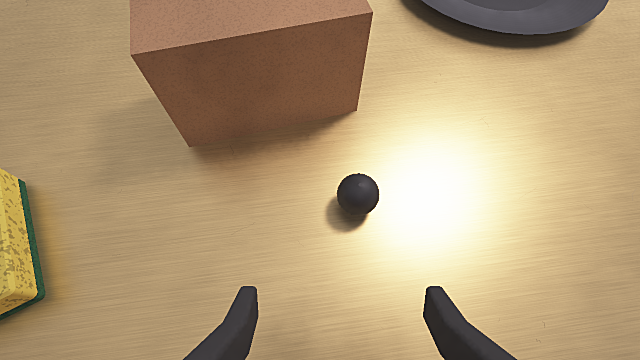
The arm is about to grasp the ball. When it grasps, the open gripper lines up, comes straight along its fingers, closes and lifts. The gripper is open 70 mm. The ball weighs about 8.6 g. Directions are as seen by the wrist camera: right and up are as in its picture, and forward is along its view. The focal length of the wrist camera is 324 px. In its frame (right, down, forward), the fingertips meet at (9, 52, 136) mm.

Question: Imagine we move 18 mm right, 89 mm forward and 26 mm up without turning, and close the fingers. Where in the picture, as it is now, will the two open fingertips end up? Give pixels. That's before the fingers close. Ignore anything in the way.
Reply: (308, 216) and (409, 216)

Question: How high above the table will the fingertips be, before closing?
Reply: 12 mm

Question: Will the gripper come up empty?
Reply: Yes.
